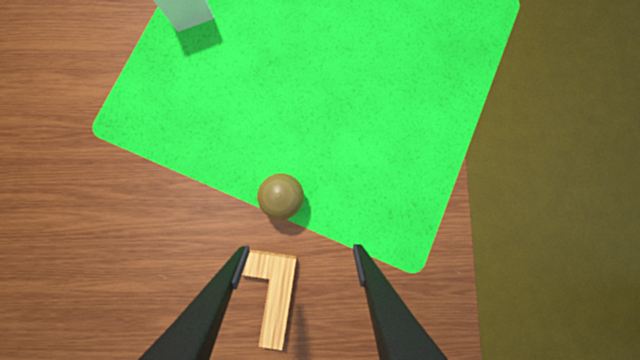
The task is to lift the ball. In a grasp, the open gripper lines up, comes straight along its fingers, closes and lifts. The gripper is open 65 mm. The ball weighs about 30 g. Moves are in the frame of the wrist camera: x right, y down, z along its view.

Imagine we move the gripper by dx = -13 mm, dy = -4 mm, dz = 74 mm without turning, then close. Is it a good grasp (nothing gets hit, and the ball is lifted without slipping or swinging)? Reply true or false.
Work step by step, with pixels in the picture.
Open fingertips: (257, 222) and (327, 221)
Their height above the table: 36 mm
Way in: clear.
Between the pads: nothing. They close 4 mm short of it.
Answer: false

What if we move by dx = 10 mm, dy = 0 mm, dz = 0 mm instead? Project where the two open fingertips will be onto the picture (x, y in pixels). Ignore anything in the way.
(265, 248) and (368, 246)

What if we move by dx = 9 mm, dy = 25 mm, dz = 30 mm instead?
(272, 271) and (359, 270)

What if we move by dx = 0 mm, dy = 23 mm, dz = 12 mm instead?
(254, 277) and (350, 275)

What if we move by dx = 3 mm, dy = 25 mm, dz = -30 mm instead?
(239, 313) and (366, 310)

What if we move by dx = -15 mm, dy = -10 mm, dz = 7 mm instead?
(230, 230) and (329, 228)

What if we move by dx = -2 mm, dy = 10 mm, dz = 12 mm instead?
(251, 258) and (347, 256)

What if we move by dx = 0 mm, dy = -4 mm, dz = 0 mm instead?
(249, 242) and (352, 240)

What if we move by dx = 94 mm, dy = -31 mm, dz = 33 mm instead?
(385, 196) and (470, 195)
